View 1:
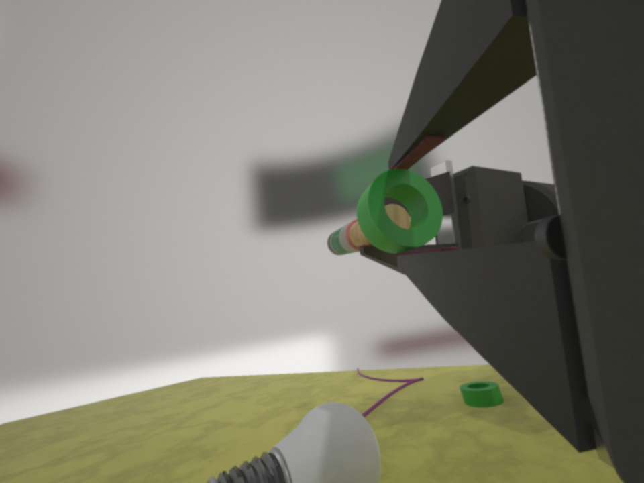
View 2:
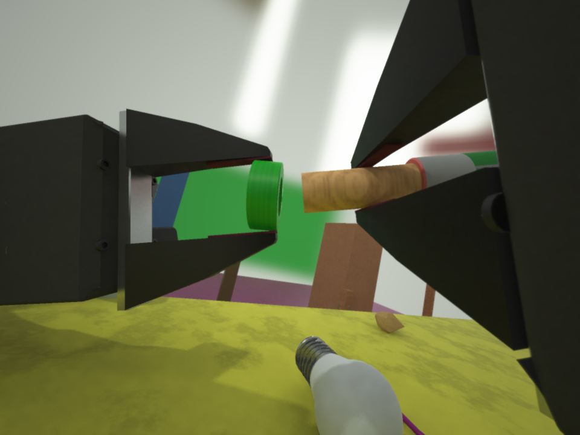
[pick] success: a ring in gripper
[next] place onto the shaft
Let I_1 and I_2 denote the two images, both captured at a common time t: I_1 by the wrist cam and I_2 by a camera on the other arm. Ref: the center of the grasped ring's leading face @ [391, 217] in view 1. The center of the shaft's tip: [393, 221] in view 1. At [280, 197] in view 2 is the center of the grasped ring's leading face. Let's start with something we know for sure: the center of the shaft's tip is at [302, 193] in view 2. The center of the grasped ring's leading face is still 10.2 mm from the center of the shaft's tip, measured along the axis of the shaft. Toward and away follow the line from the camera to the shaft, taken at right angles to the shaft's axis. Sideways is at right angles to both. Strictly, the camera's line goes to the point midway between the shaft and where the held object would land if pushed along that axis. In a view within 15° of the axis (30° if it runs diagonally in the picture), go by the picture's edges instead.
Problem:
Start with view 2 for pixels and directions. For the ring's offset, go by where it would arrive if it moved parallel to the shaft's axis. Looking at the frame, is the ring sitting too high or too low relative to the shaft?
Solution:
Too low
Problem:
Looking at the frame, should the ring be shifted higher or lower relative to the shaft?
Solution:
Higher
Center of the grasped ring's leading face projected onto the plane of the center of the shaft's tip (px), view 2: [303, 195]
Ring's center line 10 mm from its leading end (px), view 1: [403, 208]
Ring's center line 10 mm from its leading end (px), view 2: [258, 195]
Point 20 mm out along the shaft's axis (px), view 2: [255, 197]
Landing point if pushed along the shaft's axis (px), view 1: [381, 221]
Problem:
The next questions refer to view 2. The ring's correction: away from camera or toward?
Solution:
Toward the camera.
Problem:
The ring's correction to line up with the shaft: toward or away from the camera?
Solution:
Toward
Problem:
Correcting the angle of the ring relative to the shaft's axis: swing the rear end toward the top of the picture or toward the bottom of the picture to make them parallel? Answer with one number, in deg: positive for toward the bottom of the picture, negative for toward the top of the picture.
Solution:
+9
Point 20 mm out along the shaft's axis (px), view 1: [417, 212]
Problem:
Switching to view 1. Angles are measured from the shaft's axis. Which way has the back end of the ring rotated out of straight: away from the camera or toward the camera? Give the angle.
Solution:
Away from the camera, 6°
